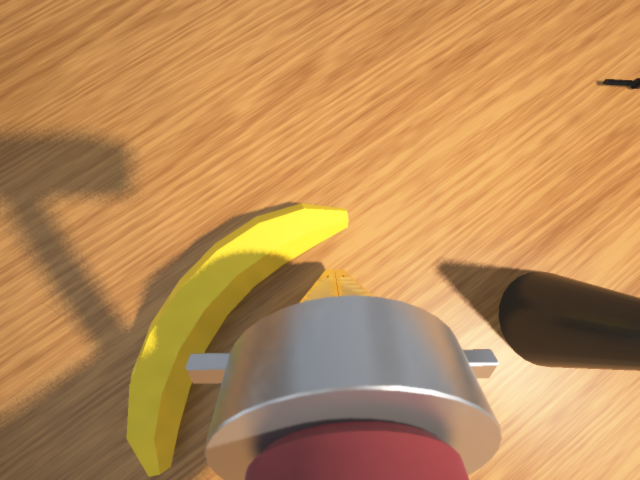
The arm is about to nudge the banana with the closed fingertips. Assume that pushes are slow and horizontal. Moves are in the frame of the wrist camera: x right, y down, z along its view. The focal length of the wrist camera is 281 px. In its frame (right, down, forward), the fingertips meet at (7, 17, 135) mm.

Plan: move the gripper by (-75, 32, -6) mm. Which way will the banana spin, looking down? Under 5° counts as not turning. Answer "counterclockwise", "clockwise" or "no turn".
clockwise
